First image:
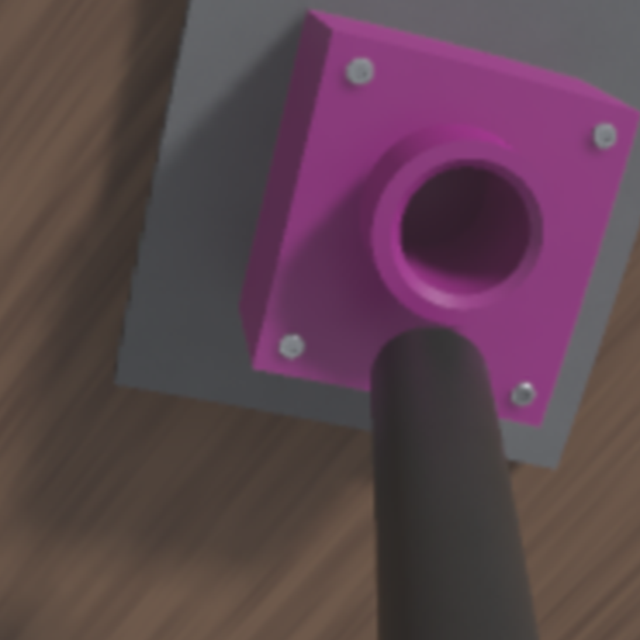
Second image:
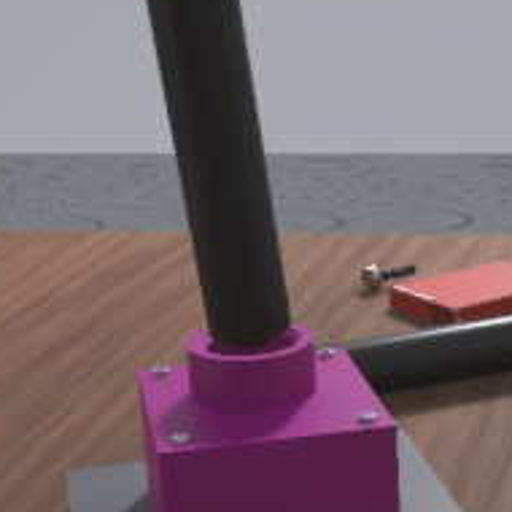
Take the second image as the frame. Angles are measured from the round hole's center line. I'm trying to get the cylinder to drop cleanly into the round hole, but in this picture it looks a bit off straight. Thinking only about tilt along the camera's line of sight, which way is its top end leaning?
Toward the camera
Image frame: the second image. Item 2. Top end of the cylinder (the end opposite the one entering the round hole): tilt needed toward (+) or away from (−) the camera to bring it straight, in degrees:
-8.0°
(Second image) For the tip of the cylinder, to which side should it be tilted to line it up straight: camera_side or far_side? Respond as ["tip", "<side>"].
["tip", "camera_side"]
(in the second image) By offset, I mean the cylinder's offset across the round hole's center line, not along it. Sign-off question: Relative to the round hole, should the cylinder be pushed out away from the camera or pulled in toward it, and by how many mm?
Out away from the camera, 21.5 mm
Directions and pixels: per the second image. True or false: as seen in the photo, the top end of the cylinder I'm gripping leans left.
True
